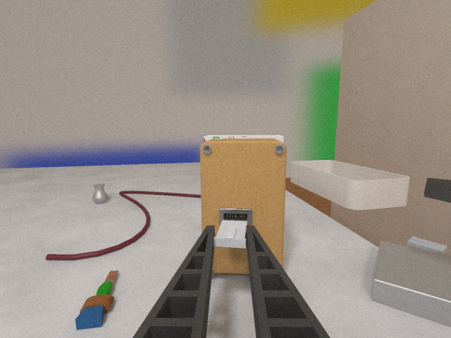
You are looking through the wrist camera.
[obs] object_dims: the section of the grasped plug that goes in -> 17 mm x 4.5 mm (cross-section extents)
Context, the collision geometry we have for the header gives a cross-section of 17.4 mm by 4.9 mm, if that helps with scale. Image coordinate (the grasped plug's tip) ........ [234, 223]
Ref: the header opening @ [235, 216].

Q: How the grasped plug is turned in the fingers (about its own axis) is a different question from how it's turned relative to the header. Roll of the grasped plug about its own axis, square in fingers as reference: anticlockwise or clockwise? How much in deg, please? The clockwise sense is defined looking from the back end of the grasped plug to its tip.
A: 0.0°

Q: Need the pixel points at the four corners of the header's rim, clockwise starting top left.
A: [223, 213], [247, 213], [247, 220], [223, 219]

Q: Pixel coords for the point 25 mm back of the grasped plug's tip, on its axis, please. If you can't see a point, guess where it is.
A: [230, 241]

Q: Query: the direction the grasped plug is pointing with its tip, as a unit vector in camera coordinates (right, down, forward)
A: [0.14, -0.20, 0.97]

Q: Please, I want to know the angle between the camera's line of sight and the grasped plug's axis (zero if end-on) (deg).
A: 24.7°

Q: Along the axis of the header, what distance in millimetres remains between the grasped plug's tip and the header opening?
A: 12.6 mm

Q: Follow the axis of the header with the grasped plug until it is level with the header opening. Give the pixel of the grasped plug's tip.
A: [235, 216]

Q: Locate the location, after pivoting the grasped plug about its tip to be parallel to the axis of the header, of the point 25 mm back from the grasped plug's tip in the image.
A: [233, 240]
